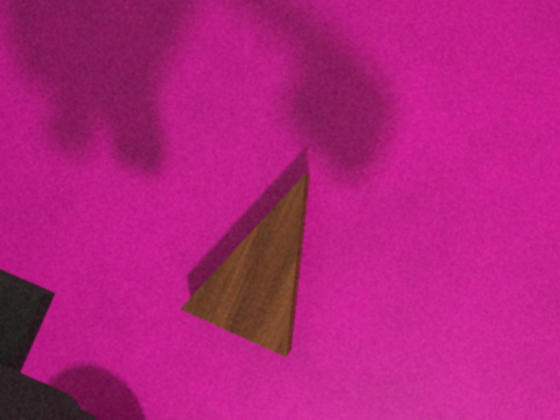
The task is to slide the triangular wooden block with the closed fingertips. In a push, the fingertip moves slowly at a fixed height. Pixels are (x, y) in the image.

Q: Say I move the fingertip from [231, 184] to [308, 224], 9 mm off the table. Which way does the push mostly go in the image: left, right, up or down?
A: right

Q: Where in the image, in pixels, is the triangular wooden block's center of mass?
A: [260, 278]

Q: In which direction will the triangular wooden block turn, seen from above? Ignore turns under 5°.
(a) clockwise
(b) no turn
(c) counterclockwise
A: a
